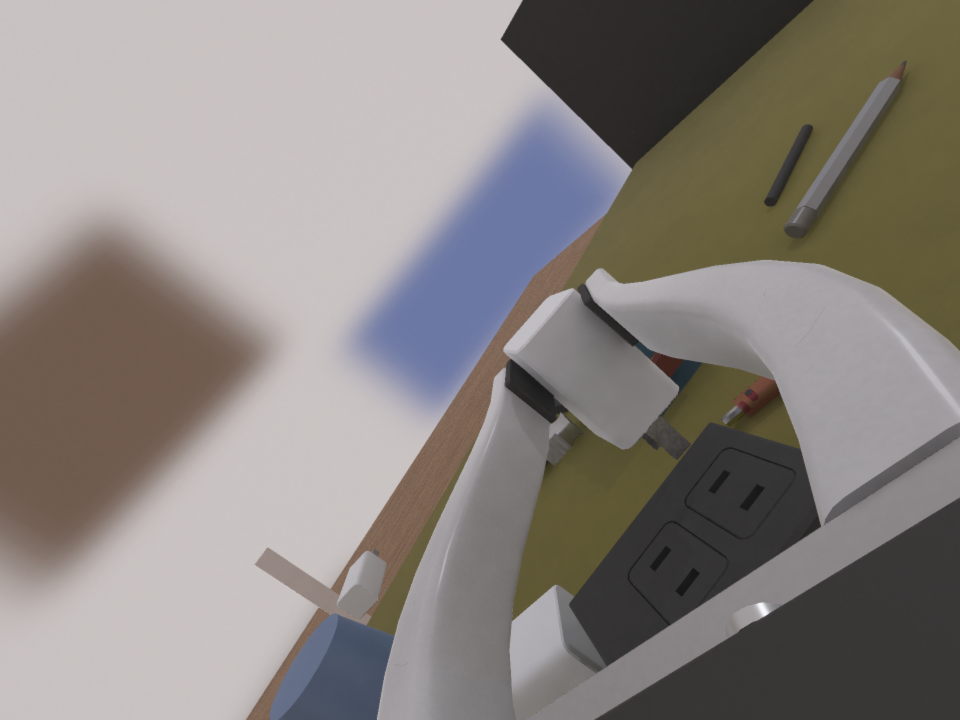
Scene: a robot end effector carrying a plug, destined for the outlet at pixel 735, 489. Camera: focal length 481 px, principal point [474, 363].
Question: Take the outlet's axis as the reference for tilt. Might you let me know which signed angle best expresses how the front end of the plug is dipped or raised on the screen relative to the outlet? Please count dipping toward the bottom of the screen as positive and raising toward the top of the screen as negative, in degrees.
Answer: +2°
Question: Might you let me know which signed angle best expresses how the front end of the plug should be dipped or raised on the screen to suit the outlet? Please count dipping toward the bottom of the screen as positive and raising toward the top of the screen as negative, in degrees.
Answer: -2°
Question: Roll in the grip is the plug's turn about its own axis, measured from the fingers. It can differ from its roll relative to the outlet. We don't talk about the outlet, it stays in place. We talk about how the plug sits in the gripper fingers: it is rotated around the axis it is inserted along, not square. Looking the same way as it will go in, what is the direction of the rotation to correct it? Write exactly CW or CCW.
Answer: CW
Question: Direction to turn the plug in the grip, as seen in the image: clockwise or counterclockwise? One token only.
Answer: clockwise
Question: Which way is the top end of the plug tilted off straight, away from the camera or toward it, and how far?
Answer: Away from the camera, 4 degrees
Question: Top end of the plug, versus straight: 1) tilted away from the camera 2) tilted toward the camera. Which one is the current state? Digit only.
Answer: 1
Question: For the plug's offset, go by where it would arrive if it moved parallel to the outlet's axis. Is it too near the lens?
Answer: No
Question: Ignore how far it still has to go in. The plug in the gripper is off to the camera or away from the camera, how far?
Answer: Away from the camera, 20.0 mm.
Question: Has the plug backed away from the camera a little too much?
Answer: Yes
